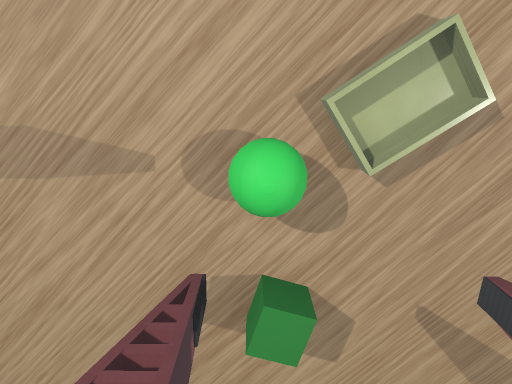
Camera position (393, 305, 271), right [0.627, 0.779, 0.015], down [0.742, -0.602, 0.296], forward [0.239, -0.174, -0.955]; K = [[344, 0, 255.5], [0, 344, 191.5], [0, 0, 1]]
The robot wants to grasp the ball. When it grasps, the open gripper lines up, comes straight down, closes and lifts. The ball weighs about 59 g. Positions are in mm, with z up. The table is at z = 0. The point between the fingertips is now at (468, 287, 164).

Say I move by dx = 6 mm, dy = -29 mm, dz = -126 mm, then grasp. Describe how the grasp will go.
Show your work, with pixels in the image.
Open fingertips: (203, 217) and (338, 219)
Their height above the table: 37 mm
Way in: clear.
The fingers overlap it by 8 mm from their tips.
They meet a corner or a slope.
That's too steep for friction to hold.
Answer: It slips out as the fingers close.
